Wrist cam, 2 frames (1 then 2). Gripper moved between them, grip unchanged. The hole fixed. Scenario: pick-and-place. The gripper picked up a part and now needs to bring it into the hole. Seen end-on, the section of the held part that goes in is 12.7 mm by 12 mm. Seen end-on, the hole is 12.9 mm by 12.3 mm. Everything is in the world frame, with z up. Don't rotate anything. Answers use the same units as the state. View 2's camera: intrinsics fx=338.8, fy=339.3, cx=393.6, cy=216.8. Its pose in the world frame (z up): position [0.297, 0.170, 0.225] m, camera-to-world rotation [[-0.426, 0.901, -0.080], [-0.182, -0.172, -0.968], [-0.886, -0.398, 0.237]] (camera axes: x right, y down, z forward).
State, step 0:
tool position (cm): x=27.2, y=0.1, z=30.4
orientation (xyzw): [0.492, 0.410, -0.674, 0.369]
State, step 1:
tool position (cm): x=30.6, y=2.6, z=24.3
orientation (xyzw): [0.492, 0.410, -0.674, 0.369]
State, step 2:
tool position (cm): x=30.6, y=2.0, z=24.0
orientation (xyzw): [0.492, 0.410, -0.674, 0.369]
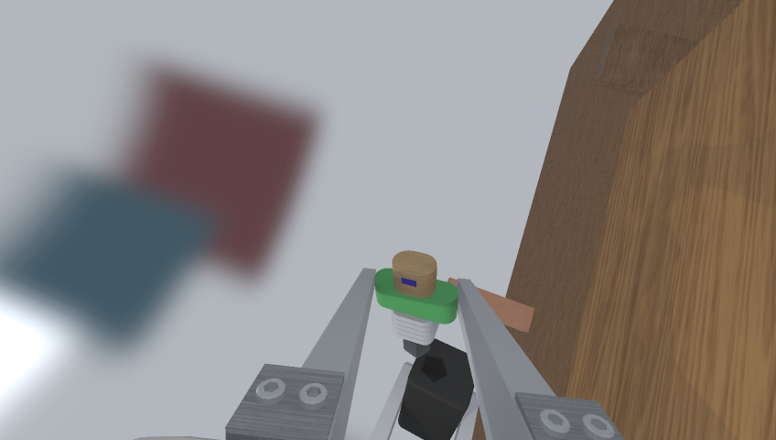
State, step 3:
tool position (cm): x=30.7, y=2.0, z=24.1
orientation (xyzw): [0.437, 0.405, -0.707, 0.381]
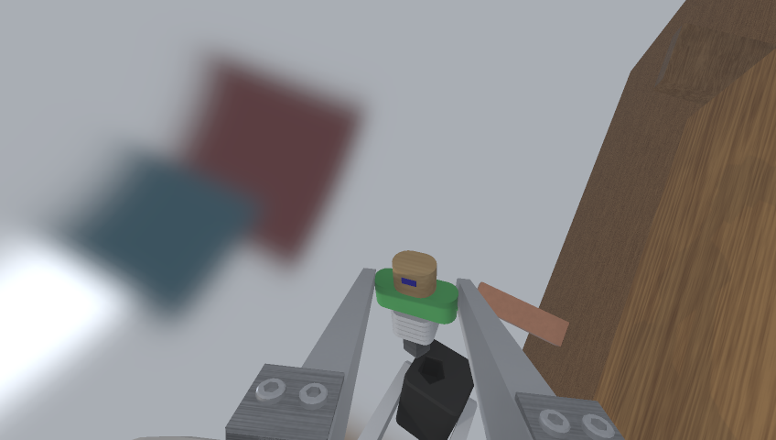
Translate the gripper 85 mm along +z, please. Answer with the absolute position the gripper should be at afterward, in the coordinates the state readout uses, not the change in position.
x=30.7, y=2.0, z=32.6
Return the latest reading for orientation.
[0.437, 0.405, -0.707, 0.381]
